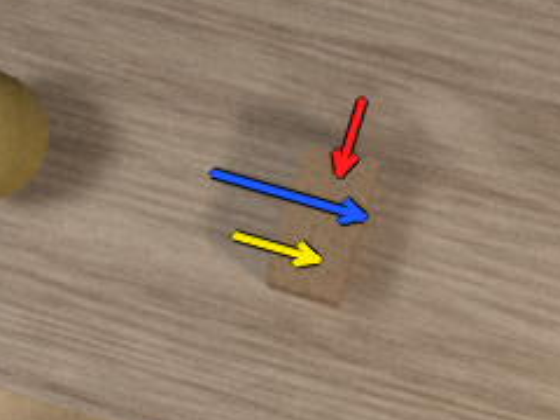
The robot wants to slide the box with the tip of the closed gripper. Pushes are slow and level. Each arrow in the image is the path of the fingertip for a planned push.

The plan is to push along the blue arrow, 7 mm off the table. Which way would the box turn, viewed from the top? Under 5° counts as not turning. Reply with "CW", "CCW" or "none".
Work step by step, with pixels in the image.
The push goes from [214, 173] to [362, 216].
In the image, it goes mostly right.
The center of mass is at [322, 227].
The push's line passes above the center of mass.
Pushing right, above the center of mass, turns it clockwise.
Answer: CW
